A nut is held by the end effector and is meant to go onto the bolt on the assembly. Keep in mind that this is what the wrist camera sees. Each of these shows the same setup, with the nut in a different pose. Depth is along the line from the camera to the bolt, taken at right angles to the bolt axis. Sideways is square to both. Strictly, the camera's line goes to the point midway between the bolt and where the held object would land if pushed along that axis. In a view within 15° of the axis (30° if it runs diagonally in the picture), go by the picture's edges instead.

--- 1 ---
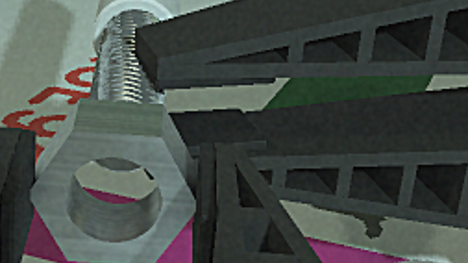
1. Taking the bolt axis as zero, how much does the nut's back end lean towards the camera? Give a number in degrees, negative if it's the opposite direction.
0
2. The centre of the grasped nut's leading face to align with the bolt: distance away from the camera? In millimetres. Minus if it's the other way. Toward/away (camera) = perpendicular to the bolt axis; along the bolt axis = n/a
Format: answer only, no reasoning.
0.0
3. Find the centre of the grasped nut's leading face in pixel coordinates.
[118, 164]

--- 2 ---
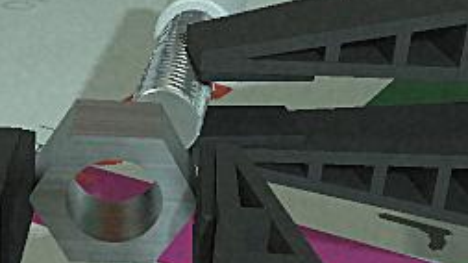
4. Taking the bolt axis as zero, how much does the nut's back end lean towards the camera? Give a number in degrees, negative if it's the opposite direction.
0
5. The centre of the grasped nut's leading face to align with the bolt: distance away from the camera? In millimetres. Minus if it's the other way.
+2.0
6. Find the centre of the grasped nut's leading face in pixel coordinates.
[115, 162]

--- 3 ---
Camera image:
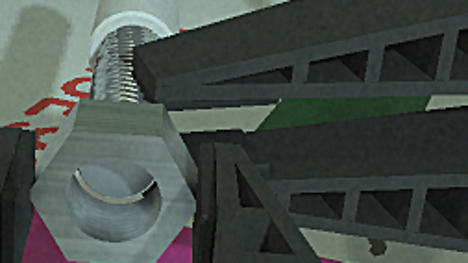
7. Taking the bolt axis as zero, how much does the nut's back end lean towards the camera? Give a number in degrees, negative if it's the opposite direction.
0
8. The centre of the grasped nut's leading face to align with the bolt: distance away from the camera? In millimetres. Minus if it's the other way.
-0.1
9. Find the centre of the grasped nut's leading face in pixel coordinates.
[118, 164]

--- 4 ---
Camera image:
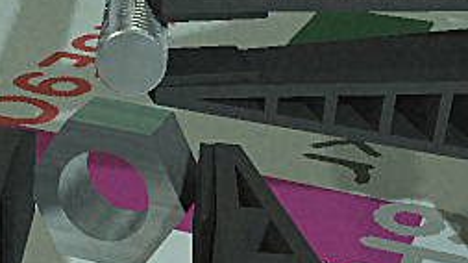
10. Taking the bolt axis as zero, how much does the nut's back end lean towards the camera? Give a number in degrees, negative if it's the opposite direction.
+4
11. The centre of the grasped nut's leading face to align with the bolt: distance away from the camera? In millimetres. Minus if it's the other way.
-2.7
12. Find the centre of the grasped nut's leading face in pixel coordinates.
[129, 168]
